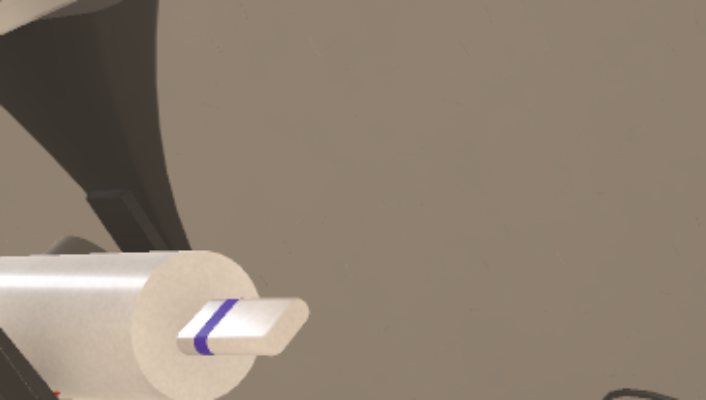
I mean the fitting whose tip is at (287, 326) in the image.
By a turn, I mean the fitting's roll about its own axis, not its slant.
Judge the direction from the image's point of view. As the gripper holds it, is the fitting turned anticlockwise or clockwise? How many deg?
8° anticlockwise
